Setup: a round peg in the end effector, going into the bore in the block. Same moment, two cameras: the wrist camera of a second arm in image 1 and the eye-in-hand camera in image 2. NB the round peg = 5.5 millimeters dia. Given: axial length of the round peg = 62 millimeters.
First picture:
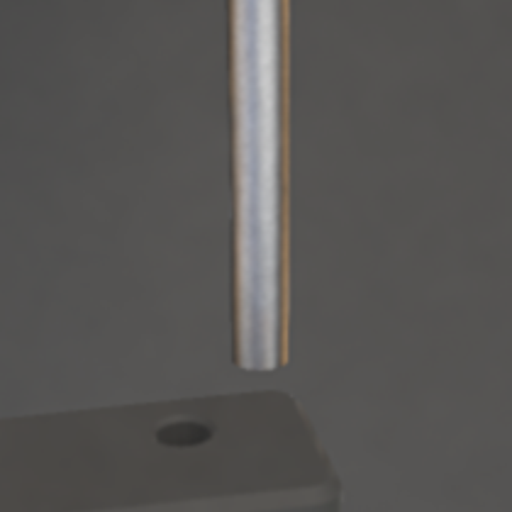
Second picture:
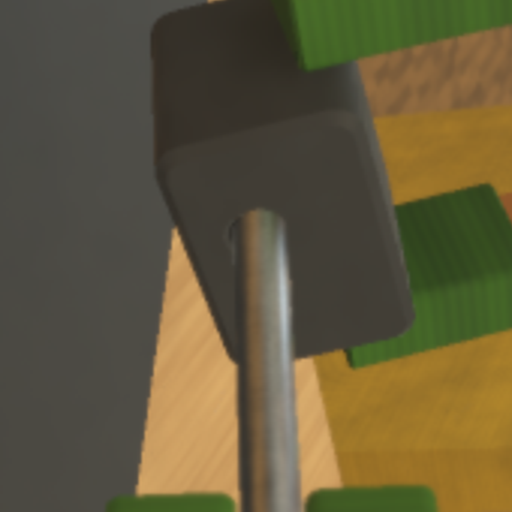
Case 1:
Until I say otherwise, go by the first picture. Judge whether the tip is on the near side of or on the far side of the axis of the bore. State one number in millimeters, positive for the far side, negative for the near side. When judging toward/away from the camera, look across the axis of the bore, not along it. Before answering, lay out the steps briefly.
The first picture: tip at (259, 358), bore at (182, 430)
The second picture: tip at (260, 230), bore at (254, 235)
Let g be the gap along the axis, d the offset away from the first picture's camera, and s the offset to the right in the first picture
s ≈ 7.8 mm
In the first picture it looks 6.6 mm out along the axis: 0.88 g + 0.47 d - 0.02 s = 6.6
In the second picture it looks 0.6 mm across the axis (right is positive): -1.0 d - 0.03 s = 0.6
Solving: g = 8.1 mm, d = -0.8 mm
So: -0.8
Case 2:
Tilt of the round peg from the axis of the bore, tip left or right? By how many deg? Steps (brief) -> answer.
Tip at (259, 358)
30 mm back along its center line: (257, 52)
If it were straight, that would be at (252, 54)
The difference has a component of 6.4 px right
At about 11.27 px/mm, that's 6.4 / 11.27 = 0.6 mm
Its back end leans asin(0.6 / 30) = 1° that way, so its tip points left
So: left, 1 degree
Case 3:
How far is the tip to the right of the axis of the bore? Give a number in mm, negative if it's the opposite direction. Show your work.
Tip at (259, 358), bore at (182, 430)
Gap along the axis ≈ 8.1 mm
Pushed straight in, it lands at (260, 432)
Its miss has a component of 77.8 px right
Scale that way ≈ 9.93 px/mm
Offset = 77.8 / 9.93 = 7.8 mm
So: 7.8
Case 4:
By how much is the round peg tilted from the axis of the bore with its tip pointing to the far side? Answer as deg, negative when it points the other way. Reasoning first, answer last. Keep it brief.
If it were straight, the round peg would be seen about 65° from end-on
It's seen about 67° from end-on
Its back end leans 67 - 65 = 2° to the far side, so its tip points to the near side
So: -2
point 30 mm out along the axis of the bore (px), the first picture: (168, 142)
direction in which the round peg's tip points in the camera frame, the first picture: [0.04, 0.86, 0.51]
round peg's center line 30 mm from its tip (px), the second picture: (268, 446)
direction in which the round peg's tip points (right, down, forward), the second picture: [-0.03, -0.77, 0.64]
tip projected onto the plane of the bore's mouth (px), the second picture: (255, 180)
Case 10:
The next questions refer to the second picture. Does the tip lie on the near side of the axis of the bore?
yes
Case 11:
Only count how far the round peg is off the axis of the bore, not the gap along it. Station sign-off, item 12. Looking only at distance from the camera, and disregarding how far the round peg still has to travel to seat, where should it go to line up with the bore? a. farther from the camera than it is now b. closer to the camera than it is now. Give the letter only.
a
